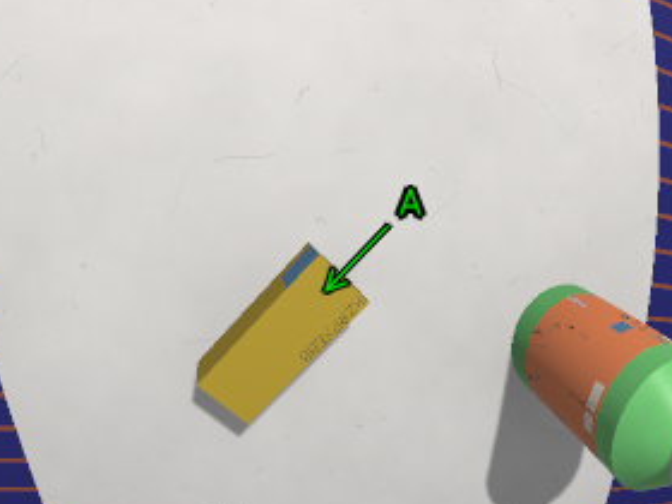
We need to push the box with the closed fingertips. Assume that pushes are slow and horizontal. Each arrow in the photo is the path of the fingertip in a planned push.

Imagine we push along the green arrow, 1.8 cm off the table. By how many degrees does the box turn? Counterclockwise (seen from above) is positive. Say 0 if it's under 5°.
0
